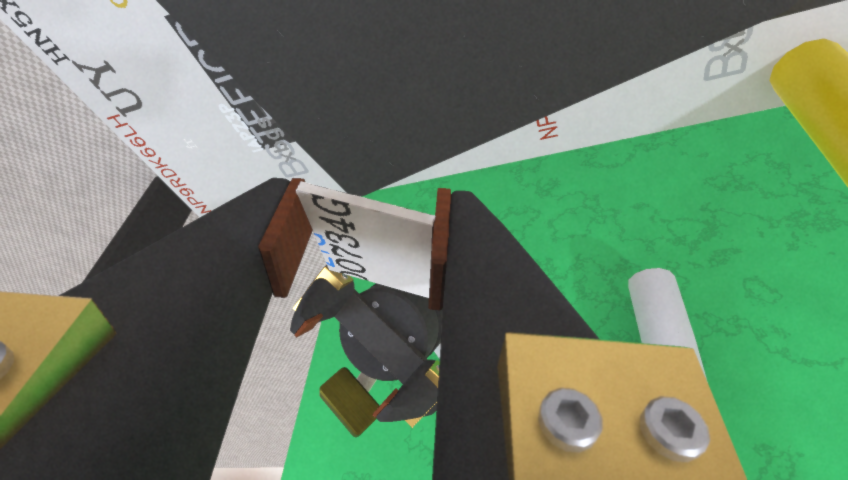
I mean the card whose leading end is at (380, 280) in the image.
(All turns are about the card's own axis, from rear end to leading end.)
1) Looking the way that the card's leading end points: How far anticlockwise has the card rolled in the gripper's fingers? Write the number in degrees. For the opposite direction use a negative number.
-12
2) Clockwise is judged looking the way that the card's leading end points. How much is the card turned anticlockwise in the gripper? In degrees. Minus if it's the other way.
-12
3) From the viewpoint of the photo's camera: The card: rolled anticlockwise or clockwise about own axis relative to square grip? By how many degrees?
12 degrees clockwise
